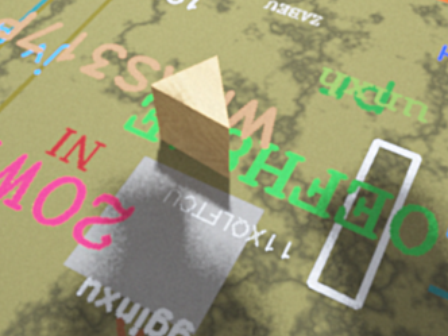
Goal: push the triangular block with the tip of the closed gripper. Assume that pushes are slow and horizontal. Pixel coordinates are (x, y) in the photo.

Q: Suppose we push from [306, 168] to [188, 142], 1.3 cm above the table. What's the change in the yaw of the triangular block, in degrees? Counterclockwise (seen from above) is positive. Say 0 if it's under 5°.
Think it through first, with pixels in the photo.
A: In the photo, it goes mostly left.
The center of mass is at [200, 116]. Projected to the push's height, it's at [201, 124].
The push's line passes below the center of mass.
Pushing left, below the center of mass, turns it clockwise.
Answer: -36
